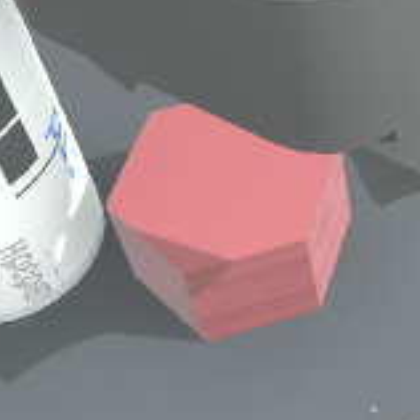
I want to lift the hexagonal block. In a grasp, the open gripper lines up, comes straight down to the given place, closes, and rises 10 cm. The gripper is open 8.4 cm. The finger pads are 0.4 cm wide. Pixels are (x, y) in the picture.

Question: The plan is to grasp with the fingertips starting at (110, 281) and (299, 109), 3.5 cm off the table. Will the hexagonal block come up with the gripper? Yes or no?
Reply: Yes
